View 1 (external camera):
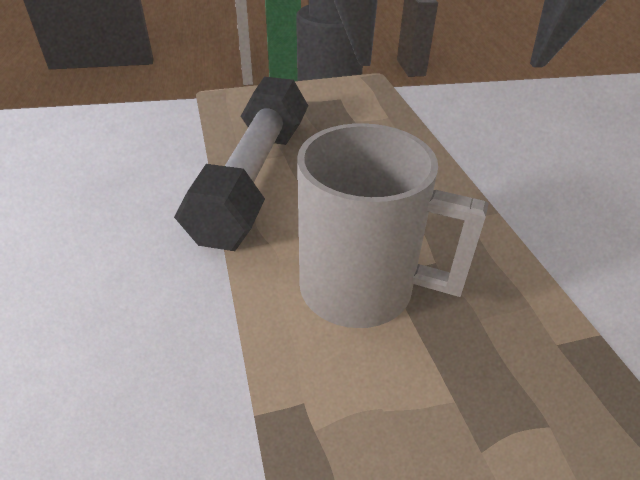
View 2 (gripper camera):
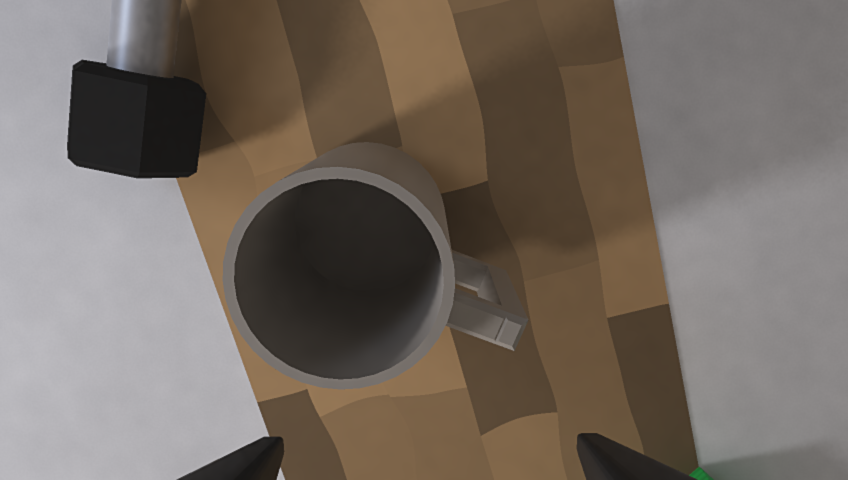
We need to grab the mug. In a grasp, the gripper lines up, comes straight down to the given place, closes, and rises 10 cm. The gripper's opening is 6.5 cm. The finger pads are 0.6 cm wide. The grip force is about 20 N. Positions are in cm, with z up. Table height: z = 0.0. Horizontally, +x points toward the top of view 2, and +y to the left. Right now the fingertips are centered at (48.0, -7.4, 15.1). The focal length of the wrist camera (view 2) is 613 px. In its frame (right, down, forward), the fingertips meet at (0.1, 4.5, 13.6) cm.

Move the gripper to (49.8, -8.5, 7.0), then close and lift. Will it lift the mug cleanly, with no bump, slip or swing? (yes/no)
yes
